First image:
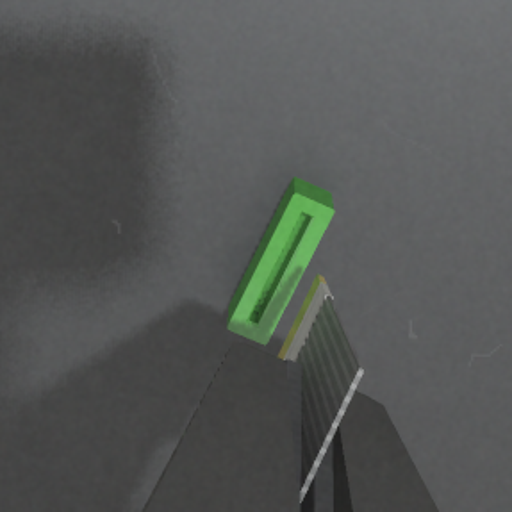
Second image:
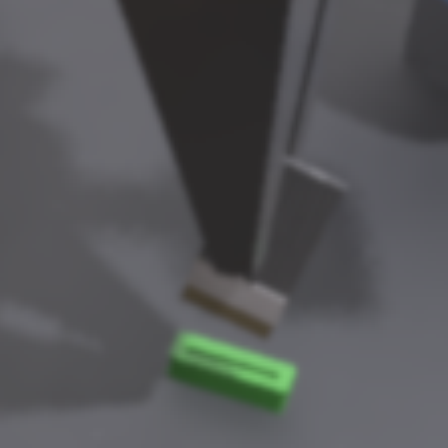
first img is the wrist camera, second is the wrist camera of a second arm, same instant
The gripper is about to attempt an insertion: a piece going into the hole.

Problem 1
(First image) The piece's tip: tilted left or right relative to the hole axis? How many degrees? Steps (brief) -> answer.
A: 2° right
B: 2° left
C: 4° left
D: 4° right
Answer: Tip at (291, 335)
30 mm back along its center line: (316, 426)
If it were straight, that would be at (296, 484)
The difference has a component of 21.4 px right
At about 10.34 px/mm, that's 21.4 / 10.34 = 2.1 mm
Its back end leans asin(2.1 / 30) = 4° that way, so its tip points left
Answer: C
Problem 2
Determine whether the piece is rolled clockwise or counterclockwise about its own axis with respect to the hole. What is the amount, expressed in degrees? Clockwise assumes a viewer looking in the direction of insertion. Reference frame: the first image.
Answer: clockwise, 1°
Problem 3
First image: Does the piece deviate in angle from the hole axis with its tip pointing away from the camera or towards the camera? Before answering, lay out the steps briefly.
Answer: Tip at (291, 335)
30 mm back along its center line: (316, 426)
If it were straight, that would be at (296, 484)
The difference has a component of 53.8 px towards the camera
At about 9.23 px/mm, that's 53.8 / 9.23 = 5.8 mm
Its back end leans asin(5.8 / 30) = 11° that way, so its tip points away from the camera
Answer: away
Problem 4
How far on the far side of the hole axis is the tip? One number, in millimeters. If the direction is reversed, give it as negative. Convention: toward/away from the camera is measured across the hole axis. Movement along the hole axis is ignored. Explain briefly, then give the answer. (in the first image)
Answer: The first image: tip at (291, 335), hole at (280, 270)
The second image: tip at (223, 318), hole at (232, 361)
Let g be the gap along the axis, d the offset away from the first image's camera, and s the offset to the right in the first image
s ≈ 1.2 mm
In the first image it looks 7.9 mm out along the axis: 0.42 g + 0.91 d - 0.01 s = 7.9
In the second image it looks 6.9 mm out along the axis: 0.68 g - 0.2 d - 0.71 s = 6.9
Solving: g = 12.3 mm, d = 3.0 mm
Answer: 3.0
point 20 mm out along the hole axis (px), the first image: (281, 343)
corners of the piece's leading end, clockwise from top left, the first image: (317, 273), (323, 276), (265, 397), (259, 394)
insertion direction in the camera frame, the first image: [-0.02, -0.22, 0.97]
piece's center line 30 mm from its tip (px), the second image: (284, 192)
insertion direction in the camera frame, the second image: [-0.02, 0.63, 0.78]
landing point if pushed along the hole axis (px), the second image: (216, 367)
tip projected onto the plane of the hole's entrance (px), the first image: (289, 291)
